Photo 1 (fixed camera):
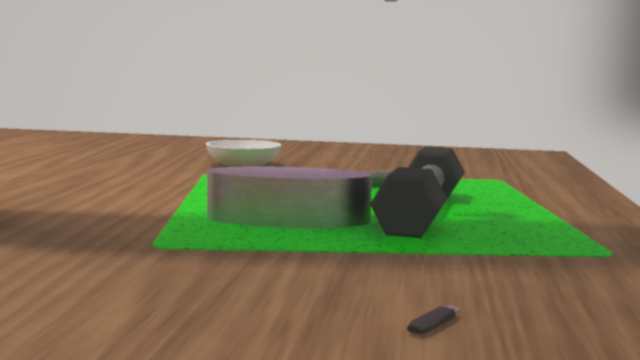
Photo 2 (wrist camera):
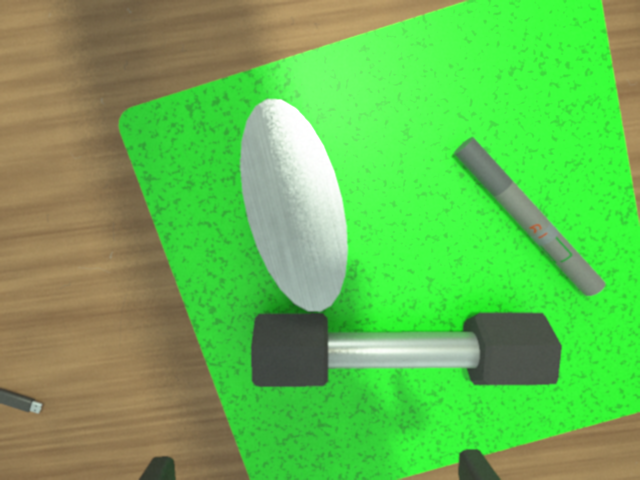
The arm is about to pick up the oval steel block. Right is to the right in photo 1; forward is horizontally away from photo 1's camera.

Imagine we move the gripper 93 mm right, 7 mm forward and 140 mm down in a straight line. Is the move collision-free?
Yes
